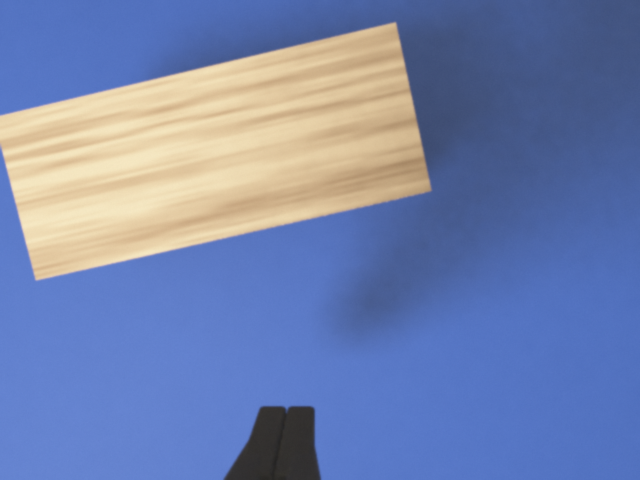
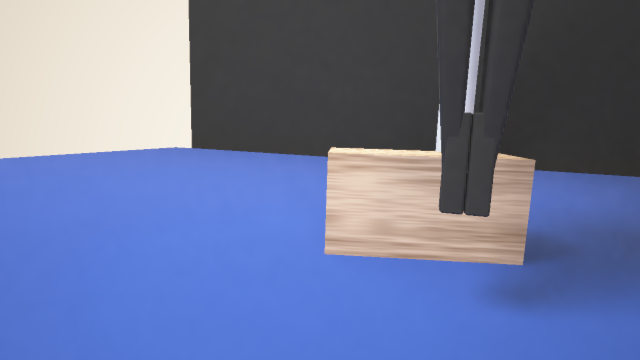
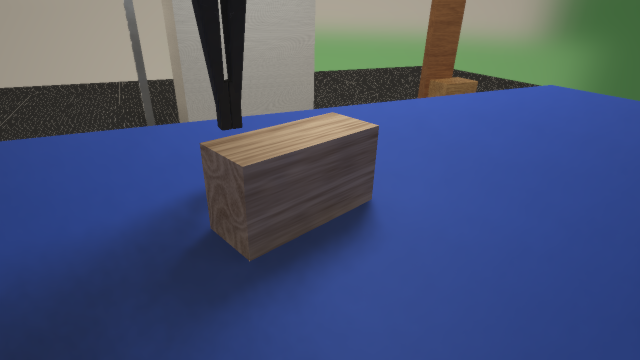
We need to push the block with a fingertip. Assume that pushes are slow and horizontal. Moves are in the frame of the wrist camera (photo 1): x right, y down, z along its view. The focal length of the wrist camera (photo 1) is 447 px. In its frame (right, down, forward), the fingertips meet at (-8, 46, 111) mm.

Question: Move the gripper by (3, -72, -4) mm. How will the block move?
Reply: It slides, and turns counterclockwise by about 30° (seen from above).

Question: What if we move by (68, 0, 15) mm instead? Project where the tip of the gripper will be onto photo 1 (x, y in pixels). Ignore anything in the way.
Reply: (531, 401)

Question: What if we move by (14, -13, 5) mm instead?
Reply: (342, 363)
